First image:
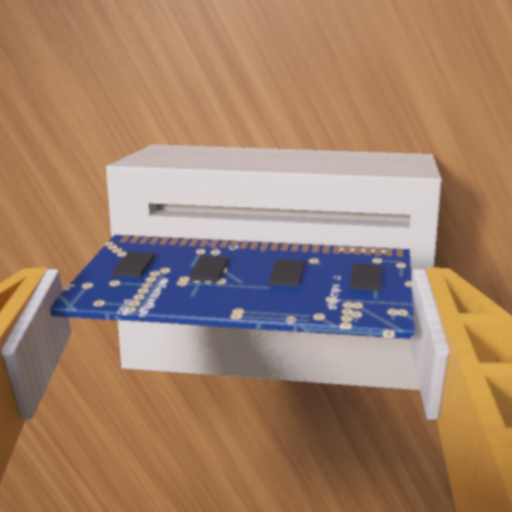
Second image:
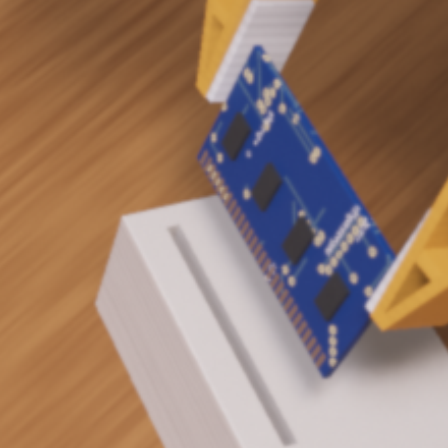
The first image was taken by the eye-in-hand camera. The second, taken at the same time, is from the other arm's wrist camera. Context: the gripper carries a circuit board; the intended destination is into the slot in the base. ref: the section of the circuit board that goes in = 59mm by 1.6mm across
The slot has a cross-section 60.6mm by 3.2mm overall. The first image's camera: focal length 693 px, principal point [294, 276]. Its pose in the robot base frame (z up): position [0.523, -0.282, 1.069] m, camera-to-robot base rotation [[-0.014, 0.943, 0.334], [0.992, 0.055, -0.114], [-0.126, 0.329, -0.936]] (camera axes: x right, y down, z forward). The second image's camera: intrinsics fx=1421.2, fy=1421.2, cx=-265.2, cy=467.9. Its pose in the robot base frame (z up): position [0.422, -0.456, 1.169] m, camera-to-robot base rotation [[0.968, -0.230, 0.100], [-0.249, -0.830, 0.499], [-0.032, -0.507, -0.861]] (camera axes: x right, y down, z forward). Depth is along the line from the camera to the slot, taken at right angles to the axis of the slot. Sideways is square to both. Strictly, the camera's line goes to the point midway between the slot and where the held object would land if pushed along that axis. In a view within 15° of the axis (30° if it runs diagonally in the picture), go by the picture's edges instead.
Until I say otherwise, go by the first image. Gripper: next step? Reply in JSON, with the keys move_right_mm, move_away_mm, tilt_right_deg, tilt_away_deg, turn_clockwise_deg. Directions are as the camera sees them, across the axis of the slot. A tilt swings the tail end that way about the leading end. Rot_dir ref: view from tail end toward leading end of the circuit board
{"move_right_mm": 0.0, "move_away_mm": 0.0, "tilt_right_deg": -4, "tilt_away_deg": -6, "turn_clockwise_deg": 0}
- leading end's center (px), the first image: [258, 244]
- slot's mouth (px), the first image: [276, 215]
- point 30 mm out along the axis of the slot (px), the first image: [252, 254]
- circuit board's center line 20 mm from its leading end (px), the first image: [239, 291]
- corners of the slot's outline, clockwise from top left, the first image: [148, 202], [411, 214], [410, 228], [148, 216]
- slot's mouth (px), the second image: [229, 330]
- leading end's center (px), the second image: [259, 262]
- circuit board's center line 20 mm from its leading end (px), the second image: [301, 193]
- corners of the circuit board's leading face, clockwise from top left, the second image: [198, 161], [204, 160], [327, 374], [320, 375]
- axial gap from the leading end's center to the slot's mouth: 23.1 mm
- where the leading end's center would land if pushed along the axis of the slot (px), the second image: [229, 330]
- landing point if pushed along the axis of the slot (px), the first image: [276, 215]
